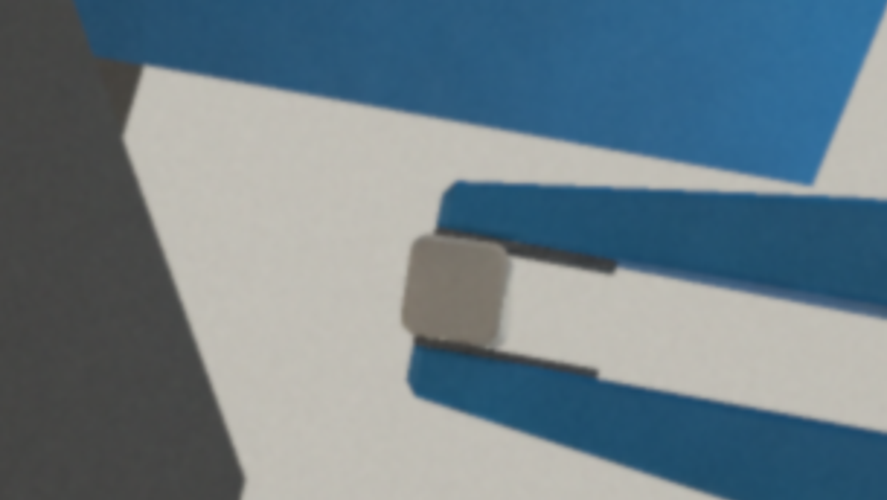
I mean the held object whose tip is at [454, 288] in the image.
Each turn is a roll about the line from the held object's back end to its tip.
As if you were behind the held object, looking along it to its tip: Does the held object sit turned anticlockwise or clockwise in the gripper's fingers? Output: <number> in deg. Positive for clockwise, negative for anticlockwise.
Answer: 3
